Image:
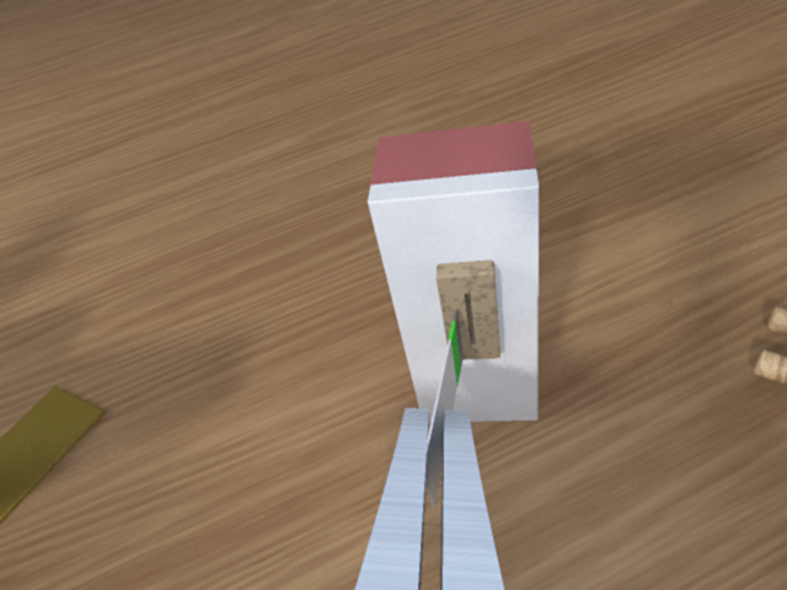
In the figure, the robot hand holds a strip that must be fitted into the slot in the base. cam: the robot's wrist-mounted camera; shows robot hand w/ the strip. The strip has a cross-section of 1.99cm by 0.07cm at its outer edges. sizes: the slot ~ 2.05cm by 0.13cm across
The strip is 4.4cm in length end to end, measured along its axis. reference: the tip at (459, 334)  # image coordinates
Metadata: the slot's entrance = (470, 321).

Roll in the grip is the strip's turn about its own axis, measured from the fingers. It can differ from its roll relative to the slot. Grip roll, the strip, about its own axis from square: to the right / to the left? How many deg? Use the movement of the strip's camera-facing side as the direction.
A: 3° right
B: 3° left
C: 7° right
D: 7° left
D
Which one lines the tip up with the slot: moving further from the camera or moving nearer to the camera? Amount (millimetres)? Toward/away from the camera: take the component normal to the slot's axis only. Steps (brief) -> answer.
Tip at (459, 334), slot at (470, 321)
Gap along the axis ≈ 1.2 mm
Pushed straight in, it lands at (459, 331)
Its miss has a component of 10.4 px further from the camera
Scale that way ≈ 2.46 px/mm
Offset = 10.4 / 2.46 = 4.2 mm
Answer: nearer, 4.2 mm
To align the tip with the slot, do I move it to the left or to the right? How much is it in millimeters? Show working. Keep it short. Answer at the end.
Tip at (459, 334), slot at (470, 321)
Gap along the axis ≈ 1.2 mm
Pushed straight in, it lands at (459, 331)
Its miss has a component of 11.2 px to the left
Scale that way ≈ 3.76 px/mm
Offset = 11.2 / 3.76 = 3.0 mm
Answer: right, 3.0 mm
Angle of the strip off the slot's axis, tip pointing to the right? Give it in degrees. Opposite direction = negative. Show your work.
Tip at (459, 334)
30 mm back along its center line: (439, 431)
If it were straight, that would be at (458, 432)
The difference has a component of 19.2 px to the left
At about 4.29 px/mm, that's 19.2 / 4.29 = 4.5 mm
Its back end leans asin(4.5 / 30) = 9° that way, so its tip points to the right
Answer: 9
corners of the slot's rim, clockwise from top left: (464, 294), (469, 294), (475, 345), (470, 345)
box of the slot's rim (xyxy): [464, 294, 475, 345]
